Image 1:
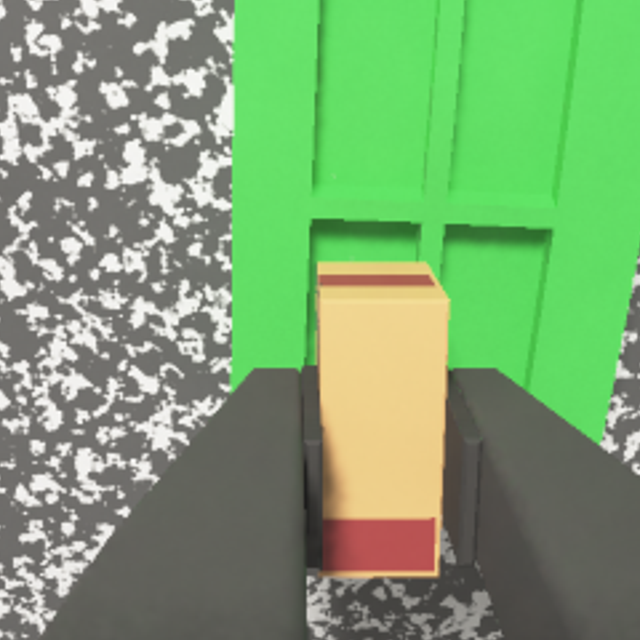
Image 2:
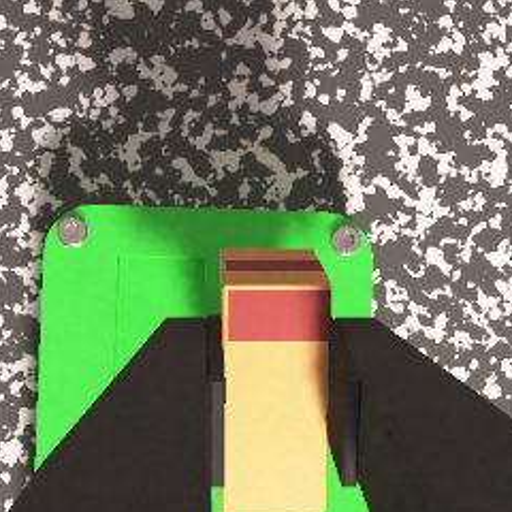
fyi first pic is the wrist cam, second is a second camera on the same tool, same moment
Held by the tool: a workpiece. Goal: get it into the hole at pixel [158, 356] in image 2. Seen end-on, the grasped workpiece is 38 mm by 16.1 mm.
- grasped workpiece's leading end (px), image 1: [369, 386]
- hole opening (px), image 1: [486, 334]
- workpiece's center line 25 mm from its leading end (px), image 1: [381, 439]
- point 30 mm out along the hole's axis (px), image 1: [510, 444]
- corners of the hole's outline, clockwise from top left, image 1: [444, 223], [553, 228], [522, 434], [422, 431]
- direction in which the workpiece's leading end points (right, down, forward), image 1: [0.00, -0.25, 0.97]
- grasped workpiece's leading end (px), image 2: [264, 352]
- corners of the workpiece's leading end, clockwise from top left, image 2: [220, 248], [312, 248], [307, 451], [219, 451]
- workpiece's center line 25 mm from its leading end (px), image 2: [274, 400]
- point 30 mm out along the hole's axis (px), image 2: [154, 357]
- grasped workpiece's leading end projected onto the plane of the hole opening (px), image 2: [258, 352]
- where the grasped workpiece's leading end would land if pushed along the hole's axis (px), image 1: [366, 337]
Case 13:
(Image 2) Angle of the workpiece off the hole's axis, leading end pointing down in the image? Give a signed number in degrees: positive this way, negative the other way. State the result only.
-17
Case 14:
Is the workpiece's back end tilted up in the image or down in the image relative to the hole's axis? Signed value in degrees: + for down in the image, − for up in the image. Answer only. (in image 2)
17
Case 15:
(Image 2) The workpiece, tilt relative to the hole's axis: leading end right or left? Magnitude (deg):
right, 1°
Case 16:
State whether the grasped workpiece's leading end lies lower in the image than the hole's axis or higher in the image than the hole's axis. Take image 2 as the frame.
higher
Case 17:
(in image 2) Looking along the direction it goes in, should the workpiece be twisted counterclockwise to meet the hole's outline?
No.
